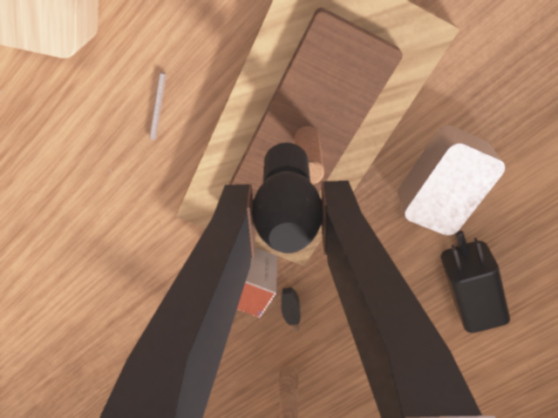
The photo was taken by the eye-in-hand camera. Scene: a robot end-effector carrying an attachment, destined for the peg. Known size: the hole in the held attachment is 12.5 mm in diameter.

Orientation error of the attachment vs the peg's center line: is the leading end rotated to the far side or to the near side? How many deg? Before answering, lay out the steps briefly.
If it were straight, the attachment would be seen about 28° from end-on
It's seen about 28° from end-on
Its rear end leans 28 - 28 = 0°
=> 0°
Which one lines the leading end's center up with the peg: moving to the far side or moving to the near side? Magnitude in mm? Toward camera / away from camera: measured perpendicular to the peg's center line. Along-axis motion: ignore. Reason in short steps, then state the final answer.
Leading end at x=286, y=162, peg at x=310, y=173
Gap along the axis ≈ 2.8 mm
Pushed straight on, it lands at x=286, y=159
Its miss has a component of 15.4 px to the near side
Scale that way ≈ 2.07 px/mm
Offset = 15.4 / 2.07 = 7.4 mm
=> 7.4 mm to the far side
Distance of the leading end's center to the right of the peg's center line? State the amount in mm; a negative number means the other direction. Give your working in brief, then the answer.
Leading end at x=286, y=162, peg at x=310, y=173
Gap along the axis ≈ 2.8 mm
Pushed straight on, it lands at x=286, y=159
Its miss has a component of 23.2 px left
Scale that way ≈ 2.35 px/mm
Offset = 23.2 / 2.35 = 9.9 mm
=> -9.9
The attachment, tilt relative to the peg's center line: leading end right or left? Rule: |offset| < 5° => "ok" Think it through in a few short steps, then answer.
Leading end at x=286, y=162
50 mm back along its center line: x=288, y=232
If it were straight, that would be at x=286, y=232
The difference has a component of 1.5 px right
At about 2.96 px/mm, that's 1.5 / 2.96 = 0.5 mm
Its rear end leans asin(0.5 / 50) = 1° that way, so its leading end points left
=> ok
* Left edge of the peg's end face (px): x=298, y=174
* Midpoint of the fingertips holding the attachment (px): x=287, y=207
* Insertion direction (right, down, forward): [0.01, -0.55, 0.84]
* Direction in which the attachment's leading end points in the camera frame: [0.00, -0.55, 0.84]
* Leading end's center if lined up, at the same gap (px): x=310, y=176
